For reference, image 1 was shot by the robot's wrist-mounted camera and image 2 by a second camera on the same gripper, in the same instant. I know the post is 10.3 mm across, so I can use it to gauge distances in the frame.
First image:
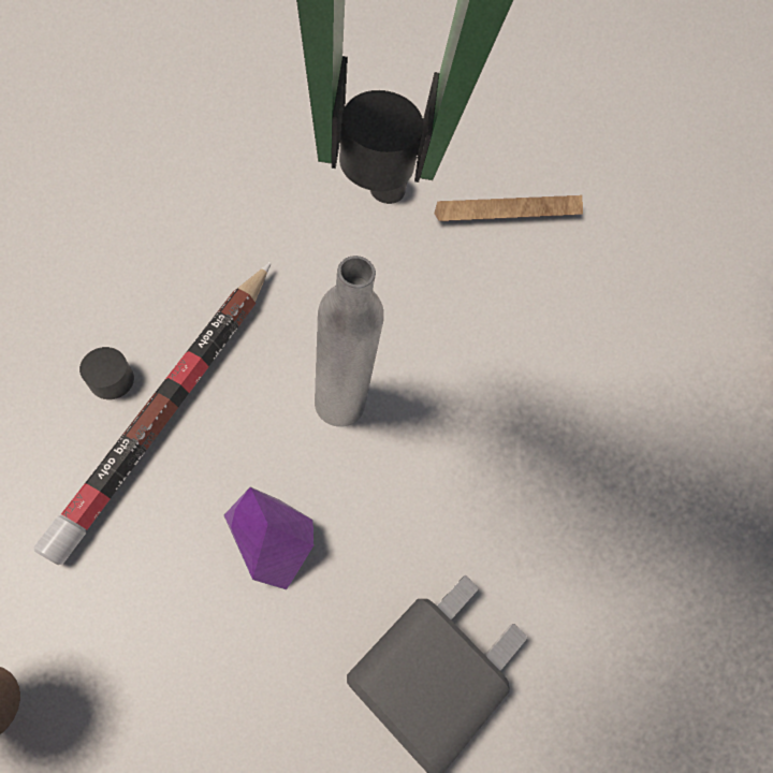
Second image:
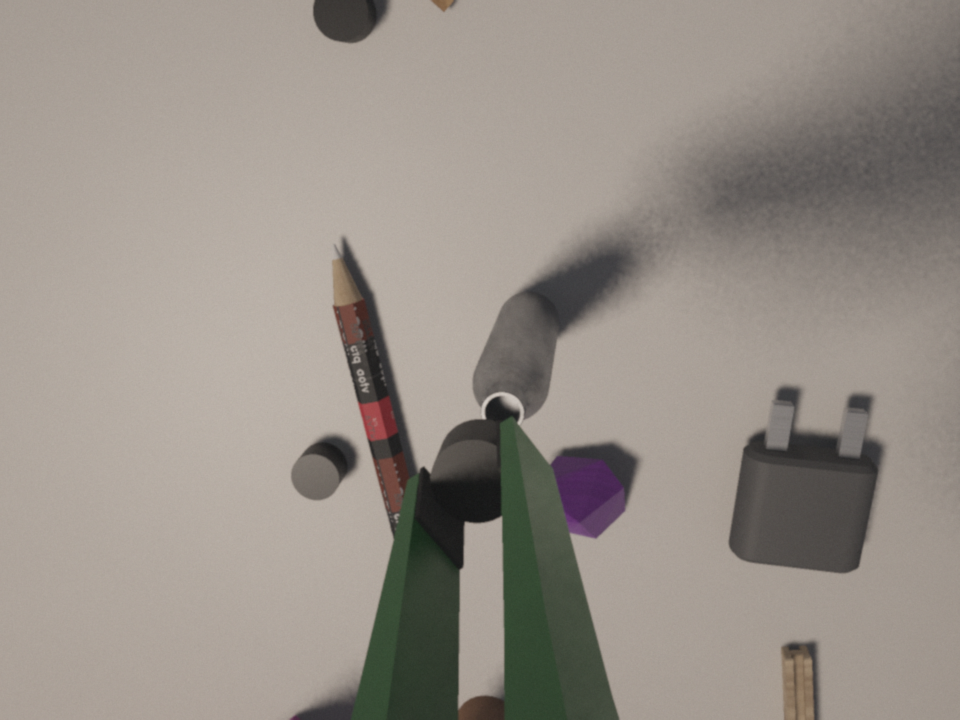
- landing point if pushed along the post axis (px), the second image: (499, 398)
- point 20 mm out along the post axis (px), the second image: (493, 443)
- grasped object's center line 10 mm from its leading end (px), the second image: (475, 478)
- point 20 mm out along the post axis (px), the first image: (362, 223)
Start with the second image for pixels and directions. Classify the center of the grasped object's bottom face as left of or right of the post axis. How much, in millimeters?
left, 1 mm
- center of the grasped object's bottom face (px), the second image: (481, 458)
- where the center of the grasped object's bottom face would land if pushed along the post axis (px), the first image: (363, 262)
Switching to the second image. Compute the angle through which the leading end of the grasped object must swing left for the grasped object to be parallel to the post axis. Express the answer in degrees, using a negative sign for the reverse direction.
0
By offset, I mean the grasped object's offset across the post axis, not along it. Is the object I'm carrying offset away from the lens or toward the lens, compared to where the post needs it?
It's offset toward the lens.
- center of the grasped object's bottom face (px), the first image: (377, 162)
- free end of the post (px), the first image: (356, 271)
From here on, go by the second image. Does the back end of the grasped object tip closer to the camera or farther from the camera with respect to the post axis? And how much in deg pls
0°
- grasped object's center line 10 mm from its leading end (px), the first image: (382, 126)
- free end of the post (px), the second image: (502, 412)
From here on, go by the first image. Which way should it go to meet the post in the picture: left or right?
Left
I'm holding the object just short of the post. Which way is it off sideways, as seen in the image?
Right.
